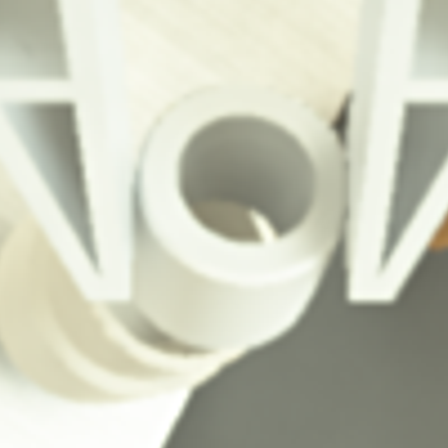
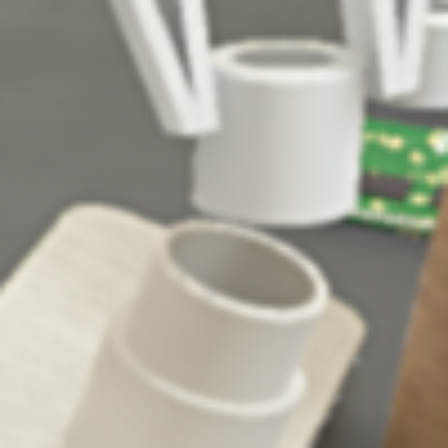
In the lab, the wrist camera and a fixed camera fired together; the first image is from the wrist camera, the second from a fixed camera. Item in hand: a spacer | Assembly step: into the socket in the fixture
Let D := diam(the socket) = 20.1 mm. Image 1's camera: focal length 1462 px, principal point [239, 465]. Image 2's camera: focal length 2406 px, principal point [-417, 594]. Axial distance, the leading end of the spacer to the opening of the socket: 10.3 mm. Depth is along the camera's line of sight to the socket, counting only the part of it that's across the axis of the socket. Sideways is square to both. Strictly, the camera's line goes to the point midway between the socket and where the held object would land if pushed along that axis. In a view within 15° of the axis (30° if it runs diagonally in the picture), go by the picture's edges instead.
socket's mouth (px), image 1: [183, 264]
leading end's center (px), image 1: [219, 258]
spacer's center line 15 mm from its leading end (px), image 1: [241, 194]
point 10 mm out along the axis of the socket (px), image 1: [218, 250]
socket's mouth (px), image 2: [242, 267]
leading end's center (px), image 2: [273, 201]
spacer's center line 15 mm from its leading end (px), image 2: [281, 84]
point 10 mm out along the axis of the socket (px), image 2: [271, 200]
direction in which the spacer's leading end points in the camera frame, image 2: [0.05, 0.90, 0.43]
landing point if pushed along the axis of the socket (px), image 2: [244, 271]
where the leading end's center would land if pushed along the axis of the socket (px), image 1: [183, 272]
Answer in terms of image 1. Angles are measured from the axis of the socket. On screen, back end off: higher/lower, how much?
Higher, 18.1°
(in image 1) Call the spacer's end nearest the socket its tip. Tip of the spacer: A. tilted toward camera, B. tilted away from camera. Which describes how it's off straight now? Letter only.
B
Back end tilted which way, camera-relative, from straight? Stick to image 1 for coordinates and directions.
Toward the camera.
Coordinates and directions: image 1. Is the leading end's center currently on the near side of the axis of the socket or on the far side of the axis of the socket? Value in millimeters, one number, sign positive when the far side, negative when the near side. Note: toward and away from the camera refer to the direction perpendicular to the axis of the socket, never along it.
0
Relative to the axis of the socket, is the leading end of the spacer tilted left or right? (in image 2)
right
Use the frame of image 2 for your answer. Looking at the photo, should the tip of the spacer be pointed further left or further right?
It should be pointed further left.
